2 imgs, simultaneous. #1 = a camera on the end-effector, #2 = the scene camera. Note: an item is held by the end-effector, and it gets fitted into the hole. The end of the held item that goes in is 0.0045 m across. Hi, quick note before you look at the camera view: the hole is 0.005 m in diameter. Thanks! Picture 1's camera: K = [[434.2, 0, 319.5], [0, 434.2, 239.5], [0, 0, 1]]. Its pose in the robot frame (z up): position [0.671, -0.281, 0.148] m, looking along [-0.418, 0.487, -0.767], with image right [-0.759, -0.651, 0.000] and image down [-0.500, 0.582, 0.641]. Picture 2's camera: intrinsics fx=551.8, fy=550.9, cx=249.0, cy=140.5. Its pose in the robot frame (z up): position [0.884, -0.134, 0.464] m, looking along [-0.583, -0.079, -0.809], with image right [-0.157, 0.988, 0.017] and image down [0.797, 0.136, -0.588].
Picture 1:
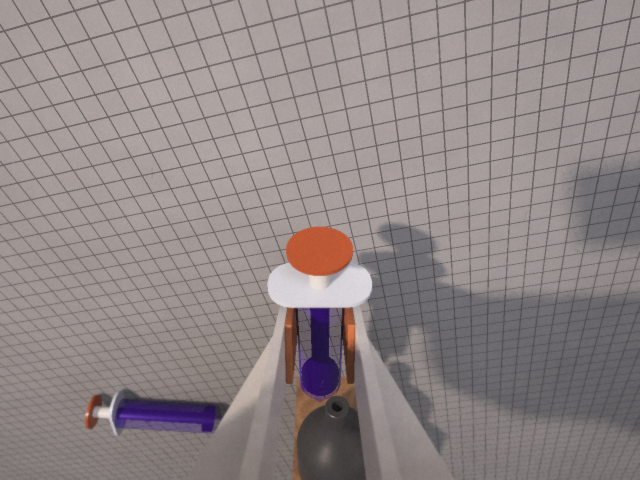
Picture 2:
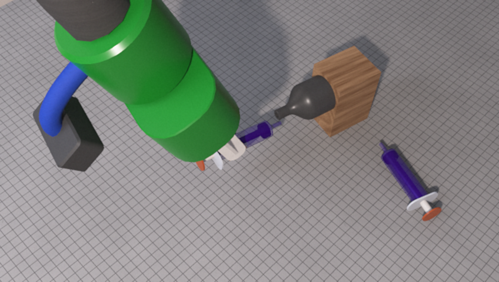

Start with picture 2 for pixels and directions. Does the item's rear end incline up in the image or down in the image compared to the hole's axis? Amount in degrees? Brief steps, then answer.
Tip at [280, 122]
50 mm back along its center line: [235, 143]
If it were straight, that would be at [235, 144]
The difference has a component of 1.0 px up in the image
At about 1.08 px/mm, that's 1.0 / 1.08 = 0.9 mm
Its rear end leans asin(0.9 / 50) = 1° that way, so its tip points down in the image
=> 1 degree up
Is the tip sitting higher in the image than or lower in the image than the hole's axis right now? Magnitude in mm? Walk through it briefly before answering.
Tip at [280, 122], hole at [276, 115]
Gap along the axis ≈ 0.2 mm
Pushed straight in, it lands at [280, 122]
Its miss has a component of 8.4 px down in the image
Scale that way ≈ 1.04 px/mm
Offset = 8.4 / 1.04 = 8.1 mm
=> 8.1 mm lower
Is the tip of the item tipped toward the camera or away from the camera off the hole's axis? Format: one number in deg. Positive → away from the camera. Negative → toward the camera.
2
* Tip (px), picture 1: [320, 398]
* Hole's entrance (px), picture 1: [337, 406]
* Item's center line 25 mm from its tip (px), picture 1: [320, 366]
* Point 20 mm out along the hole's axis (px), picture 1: [338, 380]
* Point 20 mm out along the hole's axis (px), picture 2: [259, 123]
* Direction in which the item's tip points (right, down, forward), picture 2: [0.85, -0.40, 0.35]
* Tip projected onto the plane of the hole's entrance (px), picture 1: [320, 398]
